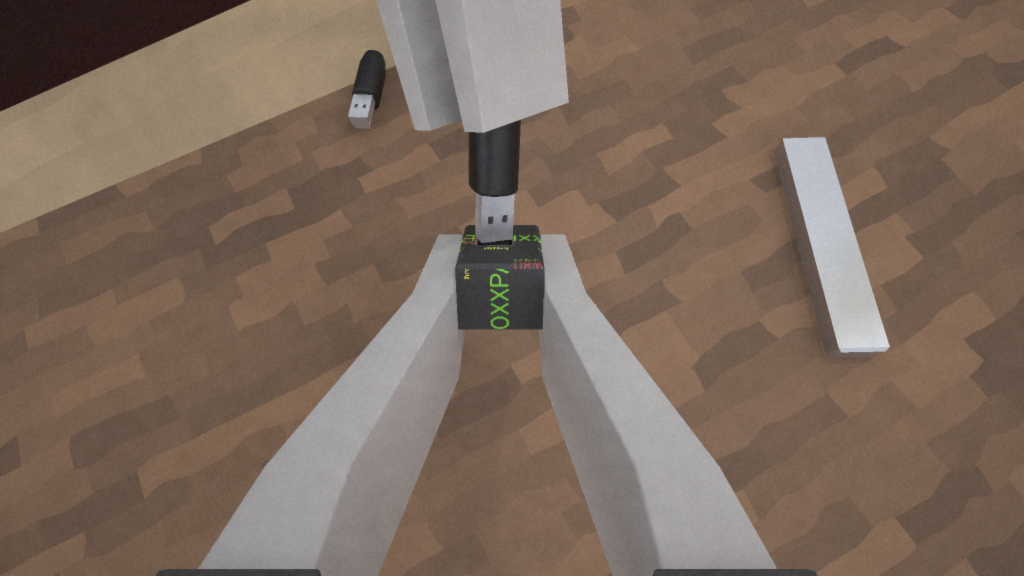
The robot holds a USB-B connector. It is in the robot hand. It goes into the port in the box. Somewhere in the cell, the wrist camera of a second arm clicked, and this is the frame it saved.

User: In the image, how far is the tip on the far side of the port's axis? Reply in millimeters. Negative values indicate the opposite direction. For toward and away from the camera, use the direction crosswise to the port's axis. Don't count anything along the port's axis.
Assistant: 1
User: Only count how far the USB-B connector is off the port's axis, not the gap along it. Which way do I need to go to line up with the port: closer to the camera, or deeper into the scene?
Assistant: Closer to the camera.
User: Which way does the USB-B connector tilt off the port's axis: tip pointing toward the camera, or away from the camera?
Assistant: away
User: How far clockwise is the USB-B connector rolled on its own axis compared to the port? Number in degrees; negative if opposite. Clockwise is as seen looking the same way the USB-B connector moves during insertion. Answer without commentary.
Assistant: -22
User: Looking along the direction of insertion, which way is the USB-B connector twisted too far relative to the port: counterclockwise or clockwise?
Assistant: counterclockwise
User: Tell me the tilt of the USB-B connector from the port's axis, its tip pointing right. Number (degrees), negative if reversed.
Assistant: -2
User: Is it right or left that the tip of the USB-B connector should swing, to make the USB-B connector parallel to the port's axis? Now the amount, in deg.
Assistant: right, 2 deg
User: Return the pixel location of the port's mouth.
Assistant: (495, 239)
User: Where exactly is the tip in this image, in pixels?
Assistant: (492, 236)
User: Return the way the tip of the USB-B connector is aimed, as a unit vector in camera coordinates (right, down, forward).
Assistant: [-0.04, 0.89, 0.46]
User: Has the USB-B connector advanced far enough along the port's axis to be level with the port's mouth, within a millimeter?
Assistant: yes
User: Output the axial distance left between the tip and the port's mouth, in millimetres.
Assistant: 0 mm
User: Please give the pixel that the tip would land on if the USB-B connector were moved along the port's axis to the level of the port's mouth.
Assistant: (492, 237)
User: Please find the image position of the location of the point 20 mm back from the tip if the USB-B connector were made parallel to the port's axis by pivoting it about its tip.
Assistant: (490, 153)
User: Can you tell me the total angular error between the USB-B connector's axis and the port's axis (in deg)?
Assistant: 3 deg
